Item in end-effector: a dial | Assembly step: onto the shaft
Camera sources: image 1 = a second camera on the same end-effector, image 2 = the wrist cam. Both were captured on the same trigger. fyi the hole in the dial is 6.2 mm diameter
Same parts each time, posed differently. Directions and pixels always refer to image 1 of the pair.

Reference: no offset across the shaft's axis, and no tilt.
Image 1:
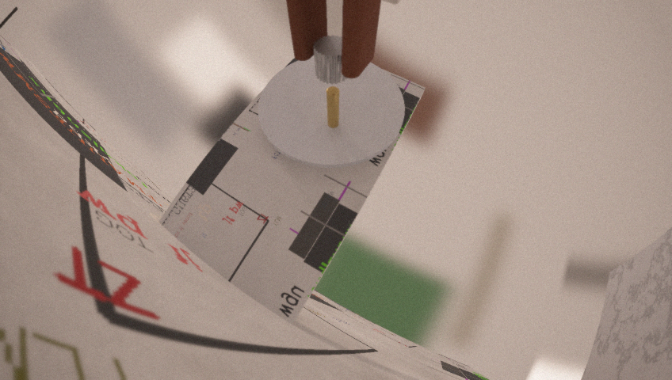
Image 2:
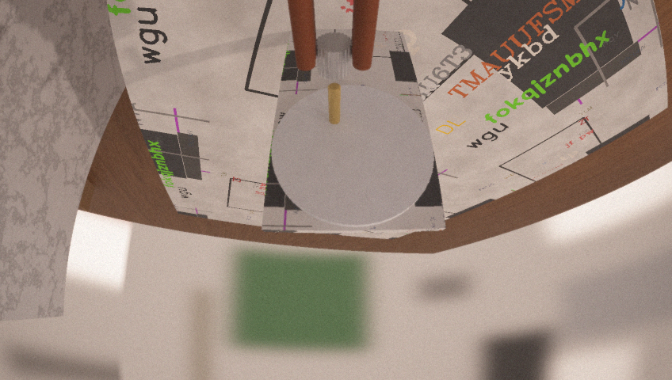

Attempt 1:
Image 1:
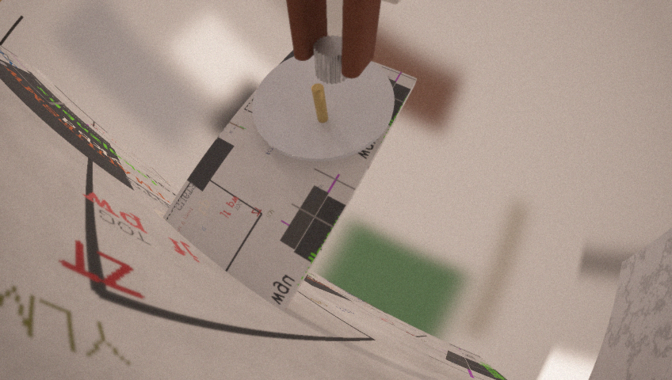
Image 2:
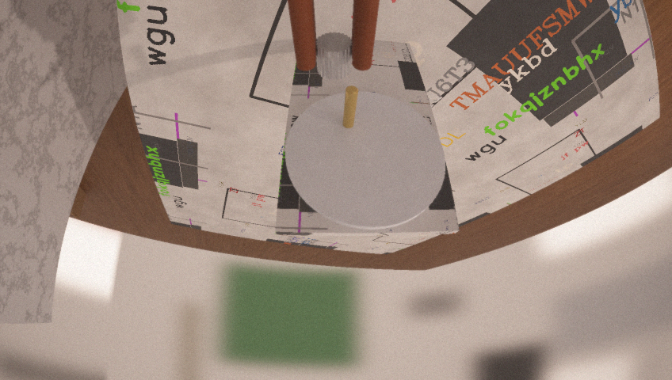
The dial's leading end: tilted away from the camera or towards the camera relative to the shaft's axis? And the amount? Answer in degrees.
2° towards
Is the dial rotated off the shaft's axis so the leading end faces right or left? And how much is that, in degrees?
4° left
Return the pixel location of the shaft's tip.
[317, 87]

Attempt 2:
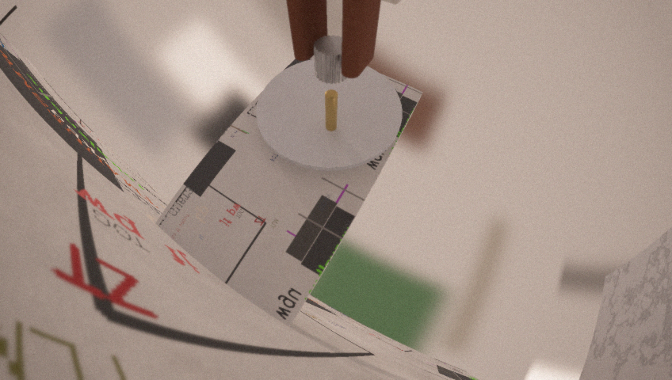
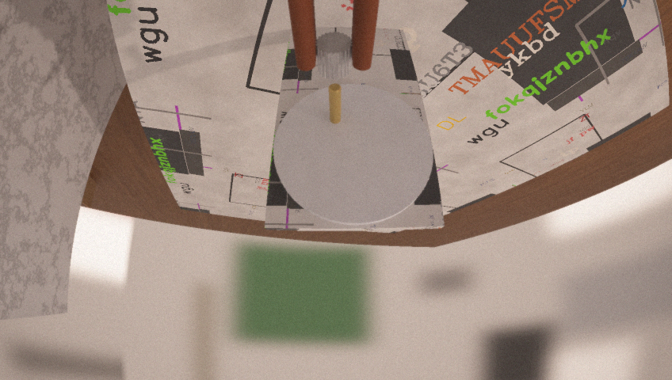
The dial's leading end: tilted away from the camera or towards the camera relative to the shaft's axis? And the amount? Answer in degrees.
1° towards
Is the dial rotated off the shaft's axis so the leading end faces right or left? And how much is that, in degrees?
1° left
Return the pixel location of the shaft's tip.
[331, 93]
